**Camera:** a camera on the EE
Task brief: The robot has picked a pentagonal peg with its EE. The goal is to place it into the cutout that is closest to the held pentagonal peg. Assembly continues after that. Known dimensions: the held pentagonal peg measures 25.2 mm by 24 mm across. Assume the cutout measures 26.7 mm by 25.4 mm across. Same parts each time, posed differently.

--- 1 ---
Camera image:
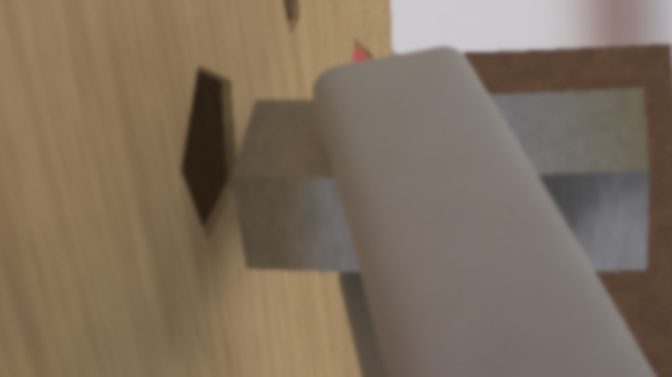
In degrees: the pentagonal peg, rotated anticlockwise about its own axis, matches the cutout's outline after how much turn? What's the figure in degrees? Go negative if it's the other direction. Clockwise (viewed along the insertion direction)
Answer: 21
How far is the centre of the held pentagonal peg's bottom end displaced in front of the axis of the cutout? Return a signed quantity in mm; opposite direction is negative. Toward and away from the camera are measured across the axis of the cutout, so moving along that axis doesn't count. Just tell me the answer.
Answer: -3.6
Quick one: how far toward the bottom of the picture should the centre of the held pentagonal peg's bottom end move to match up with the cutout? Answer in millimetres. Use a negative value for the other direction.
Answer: -5.7
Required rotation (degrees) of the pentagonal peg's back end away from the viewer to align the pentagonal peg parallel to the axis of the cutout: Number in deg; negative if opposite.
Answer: 2

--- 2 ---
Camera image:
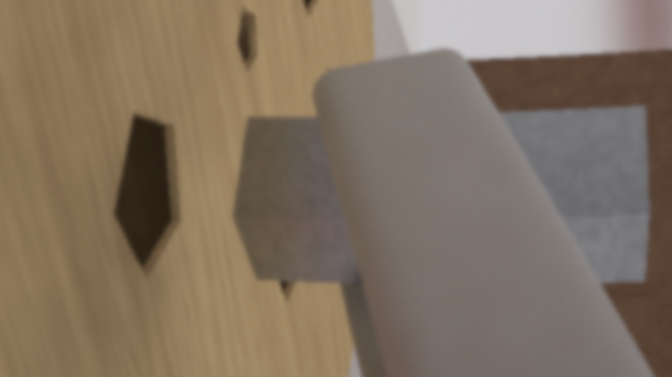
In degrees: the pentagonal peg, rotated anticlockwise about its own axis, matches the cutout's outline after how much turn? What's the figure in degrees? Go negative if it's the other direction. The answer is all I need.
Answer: 0
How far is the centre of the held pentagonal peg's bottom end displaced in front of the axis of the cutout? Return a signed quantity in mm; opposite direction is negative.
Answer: 0.0
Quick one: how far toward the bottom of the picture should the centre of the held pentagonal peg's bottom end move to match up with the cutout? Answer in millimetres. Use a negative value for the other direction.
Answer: 0.0
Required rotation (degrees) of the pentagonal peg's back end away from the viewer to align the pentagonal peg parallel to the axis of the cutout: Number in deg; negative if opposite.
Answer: 0

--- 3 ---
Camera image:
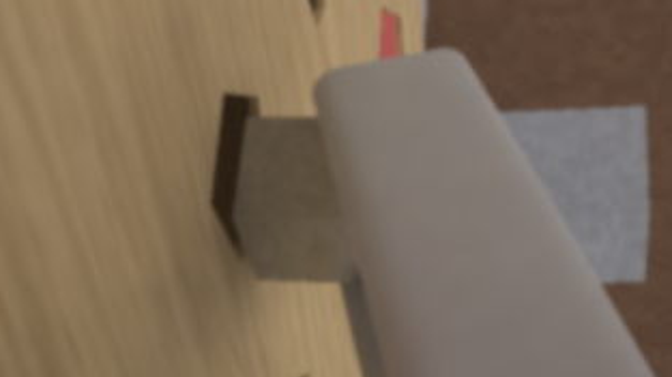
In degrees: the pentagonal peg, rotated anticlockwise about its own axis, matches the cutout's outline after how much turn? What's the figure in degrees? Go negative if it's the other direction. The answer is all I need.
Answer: 6
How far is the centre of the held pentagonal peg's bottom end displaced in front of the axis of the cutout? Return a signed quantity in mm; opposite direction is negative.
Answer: -2.3
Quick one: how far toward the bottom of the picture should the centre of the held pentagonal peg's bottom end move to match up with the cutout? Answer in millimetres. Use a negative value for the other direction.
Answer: -3.5
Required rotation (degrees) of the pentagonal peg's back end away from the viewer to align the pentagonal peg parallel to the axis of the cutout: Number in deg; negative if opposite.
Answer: 0

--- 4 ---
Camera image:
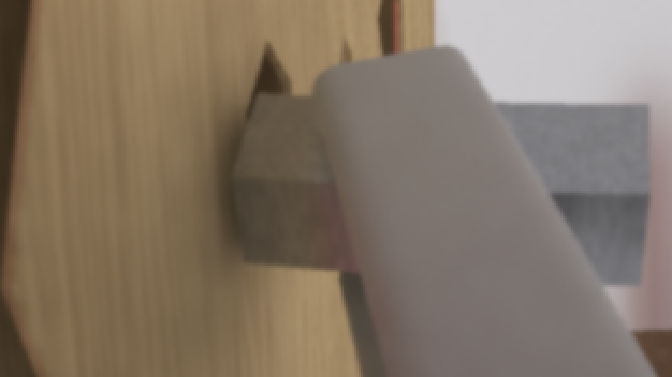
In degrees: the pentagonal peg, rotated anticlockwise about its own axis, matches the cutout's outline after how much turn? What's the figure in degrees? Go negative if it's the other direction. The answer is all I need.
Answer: -1
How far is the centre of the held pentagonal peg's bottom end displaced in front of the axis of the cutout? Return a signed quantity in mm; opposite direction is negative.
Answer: 15.2
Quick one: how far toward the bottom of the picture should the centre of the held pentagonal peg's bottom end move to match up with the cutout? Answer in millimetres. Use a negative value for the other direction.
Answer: -8.7
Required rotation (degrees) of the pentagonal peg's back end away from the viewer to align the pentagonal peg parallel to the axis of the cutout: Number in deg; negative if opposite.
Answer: -1

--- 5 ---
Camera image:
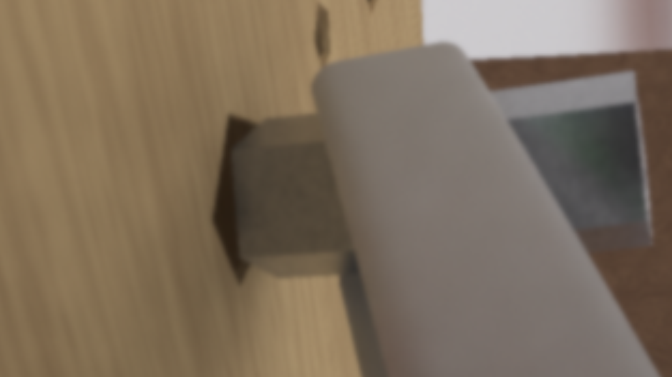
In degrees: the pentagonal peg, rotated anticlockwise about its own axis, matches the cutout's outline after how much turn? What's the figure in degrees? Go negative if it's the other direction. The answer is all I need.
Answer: -23
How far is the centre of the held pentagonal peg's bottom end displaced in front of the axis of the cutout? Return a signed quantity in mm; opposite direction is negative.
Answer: -3.6
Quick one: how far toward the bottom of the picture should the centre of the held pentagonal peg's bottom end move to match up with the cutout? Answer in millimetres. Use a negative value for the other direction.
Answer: -0.8
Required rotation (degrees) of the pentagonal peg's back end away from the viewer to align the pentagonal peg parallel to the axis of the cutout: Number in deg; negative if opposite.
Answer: 4

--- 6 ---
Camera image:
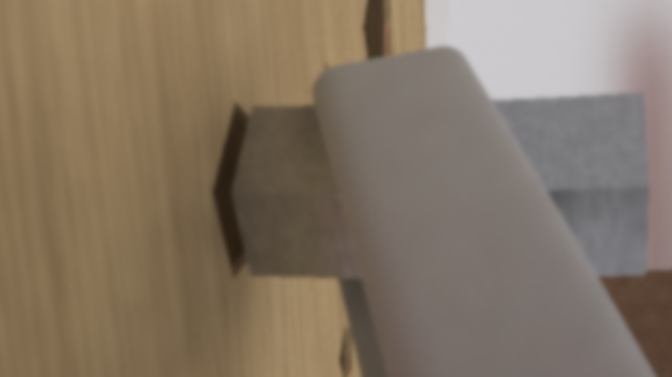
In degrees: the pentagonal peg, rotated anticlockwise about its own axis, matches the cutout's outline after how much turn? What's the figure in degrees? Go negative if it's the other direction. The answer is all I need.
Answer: 0
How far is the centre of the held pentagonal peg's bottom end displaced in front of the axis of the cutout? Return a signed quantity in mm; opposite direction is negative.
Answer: 0.4
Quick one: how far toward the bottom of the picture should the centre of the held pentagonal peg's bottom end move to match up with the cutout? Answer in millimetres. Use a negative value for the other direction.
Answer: -0.1
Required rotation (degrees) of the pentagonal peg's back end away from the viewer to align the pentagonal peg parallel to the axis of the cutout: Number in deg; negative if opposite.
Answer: 0

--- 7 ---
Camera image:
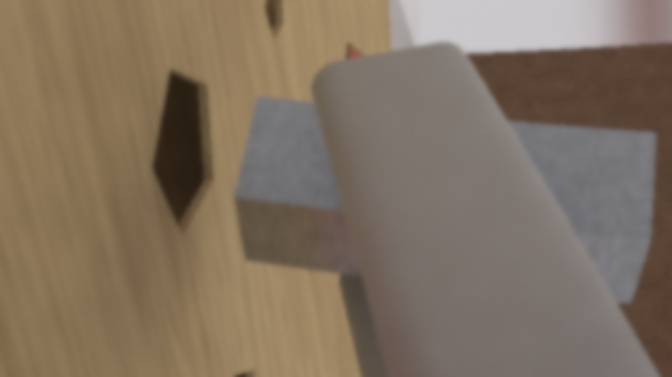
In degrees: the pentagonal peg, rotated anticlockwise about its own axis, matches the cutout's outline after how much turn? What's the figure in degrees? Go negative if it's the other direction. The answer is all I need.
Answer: 0
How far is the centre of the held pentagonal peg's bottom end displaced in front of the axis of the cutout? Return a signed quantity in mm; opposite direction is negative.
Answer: 5.1
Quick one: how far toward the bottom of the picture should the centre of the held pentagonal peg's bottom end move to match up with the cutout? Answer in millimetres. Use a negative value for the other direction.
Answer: -3.8
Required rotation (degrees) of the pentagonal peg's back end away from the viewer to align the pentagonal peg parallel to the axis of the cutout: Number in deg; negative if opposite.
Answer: -5

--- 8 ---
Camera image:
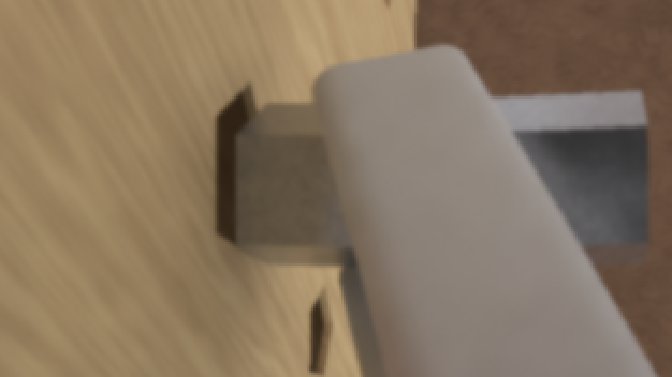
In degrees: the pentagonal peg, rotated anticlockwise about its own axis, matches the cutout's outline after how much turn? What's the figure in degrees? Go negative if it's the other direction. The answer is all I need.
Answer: 0
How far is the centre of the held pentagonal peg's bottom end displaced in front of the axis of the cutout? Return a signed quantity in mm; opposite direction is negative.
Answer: -3.1
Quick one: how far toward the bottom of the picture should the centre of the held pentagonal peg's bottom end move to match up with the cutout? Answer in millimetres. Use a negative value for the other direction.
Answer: -2.3
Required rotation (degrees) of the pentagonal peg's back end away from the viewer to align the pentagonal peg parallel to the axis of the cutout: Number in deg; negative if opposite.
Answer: 0
